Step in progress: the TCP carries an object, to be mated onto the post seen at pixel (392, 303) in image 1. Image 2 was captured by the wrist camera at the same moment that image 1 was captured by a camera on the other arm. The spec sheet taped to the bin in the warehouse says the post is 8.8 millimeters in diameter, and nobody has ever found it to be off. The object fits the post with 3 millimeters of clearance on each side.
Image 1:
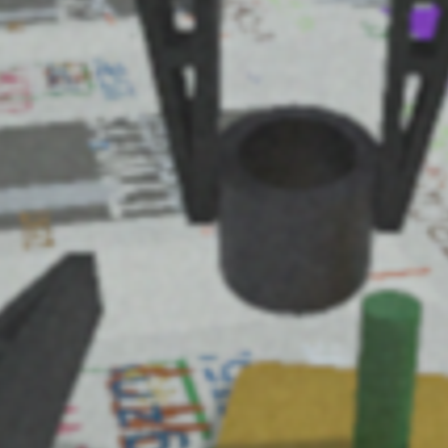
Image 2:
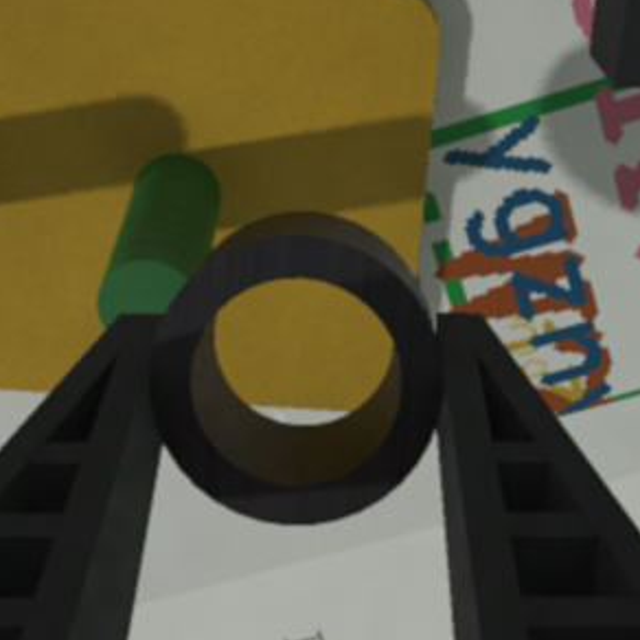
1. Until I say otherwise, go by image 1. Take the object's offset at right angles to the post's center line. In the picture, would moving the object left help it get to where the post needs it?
No

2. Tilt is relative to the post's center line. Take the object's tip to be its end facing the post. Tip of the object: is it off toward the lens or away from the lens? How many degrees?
Away from the lens, 18°

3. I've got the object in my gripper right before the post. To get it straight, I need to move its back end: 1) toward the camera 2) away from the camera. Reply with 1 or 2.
2

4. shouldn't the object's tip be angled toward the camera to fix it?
yes
